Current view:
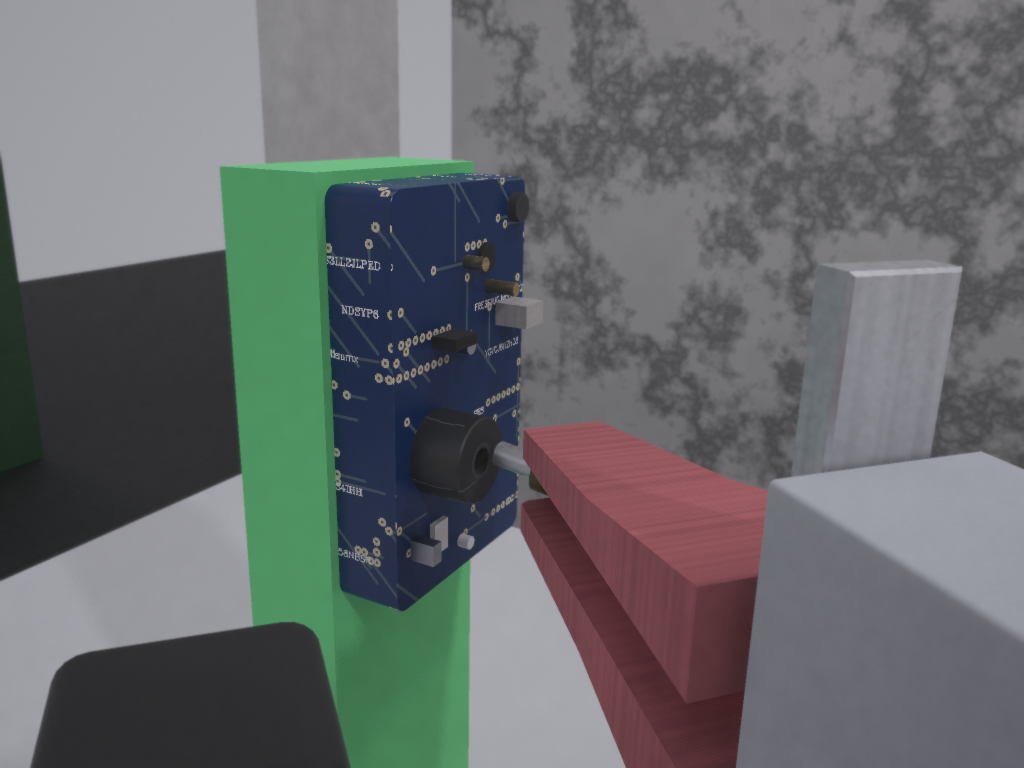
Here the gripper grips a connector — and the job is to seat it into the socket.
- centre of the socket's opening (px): (481, 460)
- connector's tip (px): (495, 451)
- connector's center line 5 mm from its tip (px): (515, 459)
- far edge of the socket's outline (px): (487, 462)
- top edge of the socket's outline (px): (484, 447)
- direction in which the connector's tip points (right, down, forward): [-0.87, -0.29, 0.41]
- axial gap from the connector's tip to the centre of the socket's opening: 1.4 mm
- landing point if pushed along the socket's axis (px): (490, 450)
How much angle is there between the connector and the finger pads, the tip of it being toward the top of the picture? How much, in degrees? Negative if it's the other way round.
8
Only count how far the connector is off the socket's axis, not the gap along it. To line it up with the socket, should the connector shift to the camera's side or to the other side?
the camera's side
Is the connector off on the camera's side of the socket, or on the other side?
the other side
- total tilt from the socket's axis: 8°
